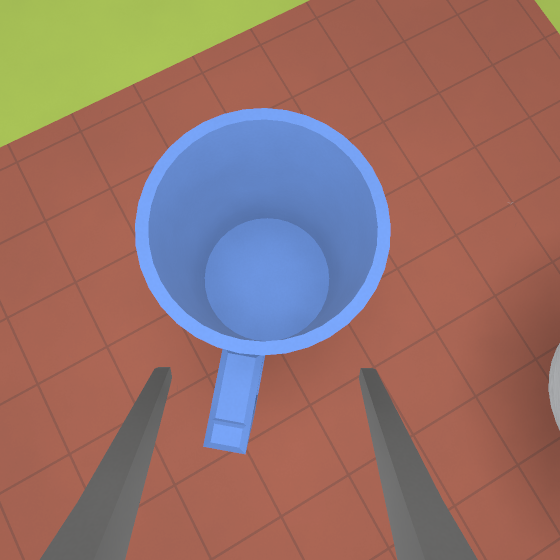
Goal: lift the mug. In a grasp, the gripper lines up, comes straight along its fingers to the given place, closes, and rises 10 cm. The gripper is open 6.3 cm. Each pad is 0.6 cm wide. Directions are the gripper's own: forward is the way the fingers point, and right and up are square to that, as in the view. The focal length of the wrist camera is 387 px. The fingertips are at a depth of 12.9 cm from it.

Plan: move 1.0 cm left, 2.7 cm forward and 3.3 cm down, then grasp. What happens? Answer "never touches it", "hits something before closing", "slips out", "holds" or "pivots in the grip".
holds

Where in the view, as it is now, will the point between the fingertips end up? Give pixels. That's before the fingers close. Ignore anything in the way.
(244, 384)

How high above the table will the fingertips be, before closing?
1.8 cm
